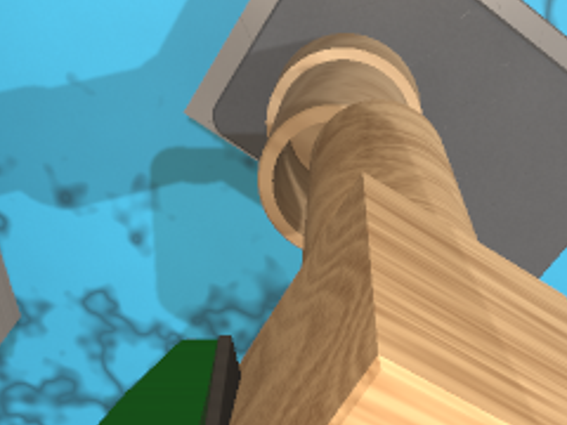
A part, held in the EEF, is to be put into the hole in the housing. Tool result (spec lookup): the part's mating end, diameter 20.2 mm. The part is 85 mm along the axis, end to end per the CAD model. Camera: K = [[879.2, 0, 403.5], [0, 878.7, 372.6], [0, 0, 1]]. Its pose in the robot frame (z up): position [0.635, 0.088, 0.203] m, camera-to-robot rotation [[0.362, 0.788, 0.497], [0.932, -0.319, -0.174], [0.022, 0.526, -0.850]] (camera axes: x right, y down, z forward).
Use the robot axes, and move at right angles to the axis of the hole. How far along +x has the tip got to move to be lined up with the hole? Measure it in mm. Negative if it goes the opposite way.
+2.8
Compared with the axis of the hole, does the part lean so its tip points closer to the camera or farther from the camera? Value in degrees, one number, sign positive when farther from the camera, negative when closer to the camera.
+1.2
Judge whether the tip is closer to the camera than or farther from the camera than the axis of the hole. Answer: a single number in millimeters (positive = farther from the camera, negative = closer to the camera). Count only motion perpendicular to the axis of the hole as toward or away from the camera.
-6.1
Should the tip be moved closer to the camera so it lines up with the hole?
no
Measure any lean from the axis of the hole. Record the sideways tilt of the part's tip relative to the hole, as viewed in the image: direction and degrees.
Left, 2.5°
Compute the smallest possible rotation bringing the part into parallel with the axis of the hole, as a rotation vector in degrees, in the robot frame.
[3, 0, 0]
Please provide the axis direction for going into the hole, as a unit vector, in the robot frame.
[0.00, 0.00, -1.00]
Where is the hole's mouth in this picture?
(338, 186)
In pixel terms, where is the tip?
(378, 168)
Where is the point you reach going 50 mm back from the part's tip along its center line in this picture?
(399, 325)
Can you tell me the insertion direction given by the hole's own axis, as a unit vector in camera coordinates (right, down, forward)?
[-0.02, -0.53, 0.85]
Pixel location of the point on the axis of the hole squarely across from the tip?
(335, 204)
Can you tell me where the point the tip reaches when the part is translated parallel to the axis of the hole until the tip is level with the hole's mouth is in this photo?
(378, 151)
